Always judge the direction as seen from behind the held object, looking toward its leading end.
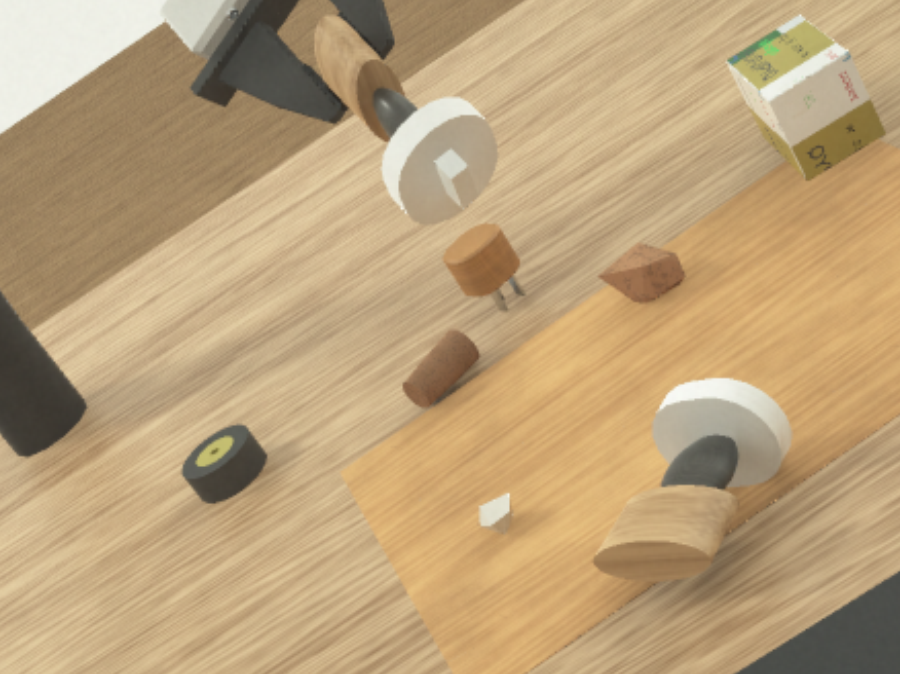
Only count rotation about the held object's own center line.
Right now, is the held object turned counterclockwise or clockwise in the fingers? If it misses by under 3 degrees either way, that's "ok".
counterclockwise
